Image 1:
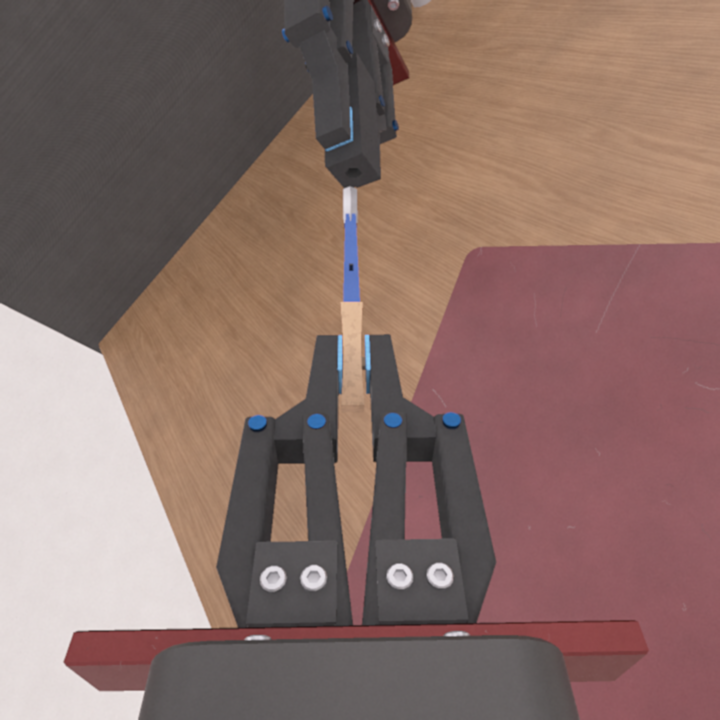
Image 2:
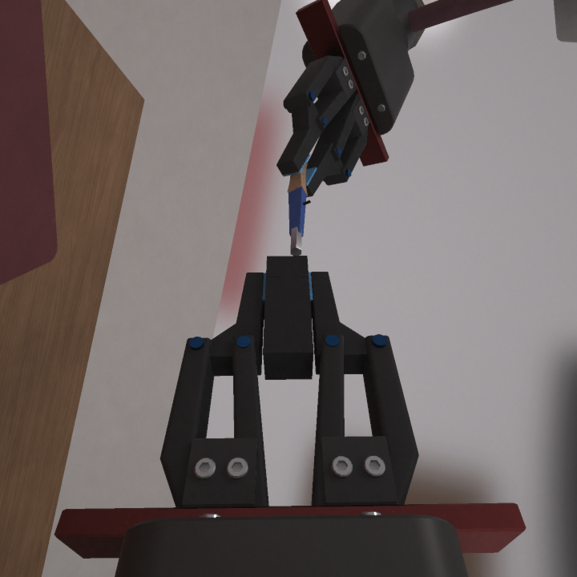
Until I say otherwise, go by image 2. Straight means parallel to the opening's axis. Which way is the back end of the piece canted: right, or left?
It's canted right.
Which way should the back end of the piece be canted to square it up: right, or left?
It should be canted left.
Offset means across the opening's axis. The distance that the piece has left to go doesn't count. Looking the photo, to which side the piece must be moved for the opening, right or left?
Left
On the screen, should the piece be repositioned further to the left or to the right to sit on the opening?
It should be repositioned further to the left.
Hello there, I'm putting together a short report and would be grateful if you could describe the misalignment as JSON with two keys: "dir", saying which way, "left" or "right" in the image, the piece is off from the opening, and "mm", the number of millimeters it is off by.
{"dir": "right", "mm": 3.8}
